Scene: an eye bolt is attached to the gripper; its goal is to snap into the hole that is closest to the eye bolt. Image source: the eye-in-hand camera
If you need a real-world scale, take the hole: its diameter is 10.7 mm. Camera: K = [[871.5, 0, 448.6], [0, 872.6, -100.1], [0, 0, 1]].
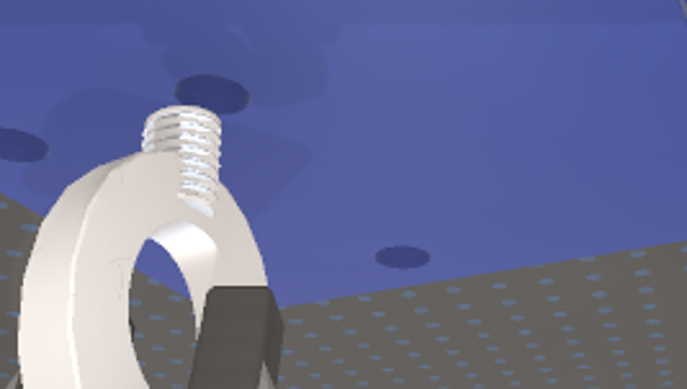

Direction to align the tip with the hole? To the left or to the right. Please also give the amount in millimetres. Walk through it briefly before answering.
Tip at (183, 123), hole at (212, 95)
Gap along the axis ≈ 6.9 mm
Pushed straight in, it lands at (194, 78)
Its miss has a component of 21.3 px to the left
Scale that way ≈ 7.39 px/mm
Offset = 21.3 / 7.39 = 2.9 mm
So: Right, 2.9 mm
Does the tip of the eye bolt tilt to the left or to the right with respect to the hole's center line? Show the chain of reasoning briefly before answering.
Tip at (183, 123)
30 mm back along its center line: (160, 371)
If it were straight, that would be at (124, 374)
The difference has a component of 34.7 px to the right
At about 9.58 px/mm, that's 34.7 / 9.58 = 3.6 mm
Its tail end leans asin(3.6 / 30) = 7° that way, so its tip points to the left
So: Left
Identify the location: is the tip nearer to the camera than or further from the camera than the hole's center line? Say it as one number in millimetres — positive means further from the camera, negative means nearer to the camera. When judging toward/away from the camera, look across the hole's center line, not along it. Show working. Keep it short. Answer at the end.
Tip at (183, 123), hole at (212, 95)
Gap along the axis ≈ 6.9 mm
Pushed straight in, it lands at (194, 78)
Its miss has a component of 14.2 px nearer to the camera
Scale that way ≈ 3.79 px/mm
Offset = 14.2 / 3.79 = 3.7 mm
So: -3.7
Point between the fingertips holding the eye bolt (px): (170, 306)
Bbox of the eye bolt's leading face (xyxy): [145, 104, 221, 142]
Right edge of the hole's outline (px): (250, 101)
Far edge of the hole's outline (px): (207, 114)
